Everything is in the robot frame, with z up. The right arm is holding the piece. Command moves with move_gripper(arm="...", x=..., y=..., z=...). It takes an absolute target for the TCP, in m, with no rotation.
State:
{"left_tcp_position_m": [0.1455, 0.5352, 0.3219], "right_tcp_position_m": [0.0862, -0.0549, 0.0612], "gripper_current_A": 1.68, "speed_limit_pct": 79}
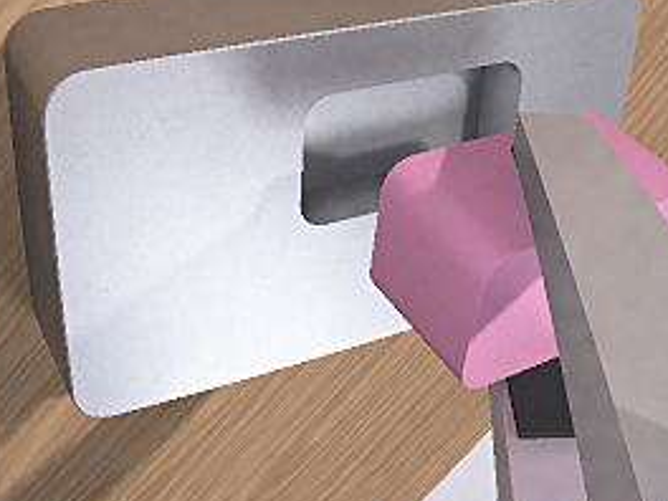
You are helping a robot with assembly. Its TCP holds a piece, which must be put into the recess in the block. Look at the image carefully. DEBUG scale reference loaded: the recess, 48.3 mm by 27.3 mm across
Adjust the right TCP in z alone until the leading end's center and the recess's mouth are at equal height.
move_gripper(arm="right", x=0.0862, y=-0.0549, z=0.0375)
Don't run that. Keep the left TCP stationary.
move_gripper(arm="left", x=0.1455, y=0.5352, z=0.3219)
